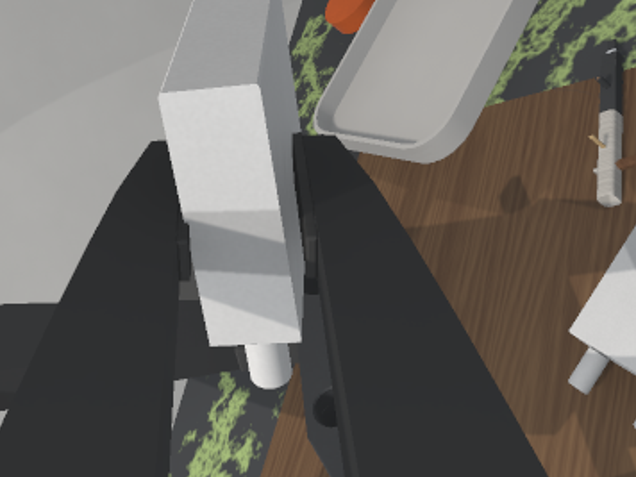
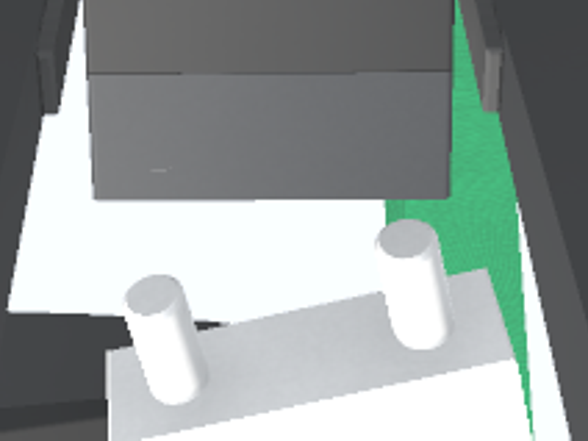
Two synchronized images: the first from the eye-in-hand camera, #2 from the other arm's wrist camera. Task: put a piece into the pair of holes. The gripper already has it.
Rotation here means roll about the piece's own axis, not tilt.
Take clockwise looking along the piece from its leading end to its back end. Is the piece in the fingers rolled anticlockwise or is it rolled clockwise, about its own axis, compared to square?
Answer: anticlockwise
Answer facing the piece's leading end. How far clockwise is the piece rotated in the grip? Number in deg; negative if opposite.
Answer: -6
